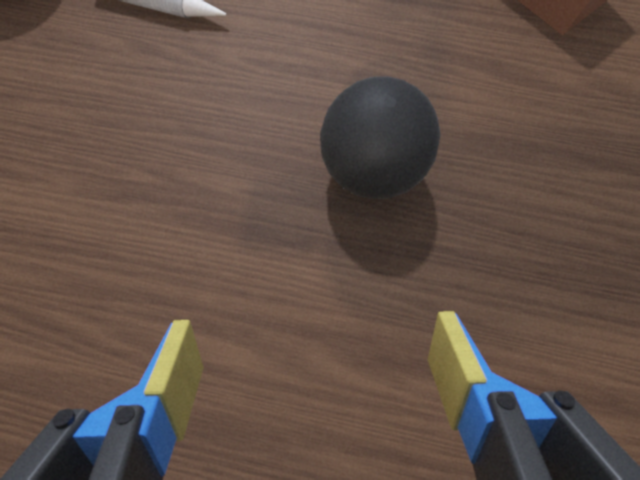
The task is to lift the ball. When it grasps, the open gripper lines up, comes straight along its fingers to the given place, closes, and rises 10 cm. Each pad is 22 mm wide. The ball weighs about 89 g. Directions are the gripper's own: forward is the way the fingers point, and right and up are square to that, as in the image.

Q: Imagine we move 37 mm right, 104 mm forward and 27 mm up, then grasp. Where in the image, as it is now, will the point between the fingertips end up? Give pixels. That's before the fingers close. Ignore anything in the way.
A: (377, 157)

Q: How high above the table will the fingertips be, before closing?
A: 33 mm

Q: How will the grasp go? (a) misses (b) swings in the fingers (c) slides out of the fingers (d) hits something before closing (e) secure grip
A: e
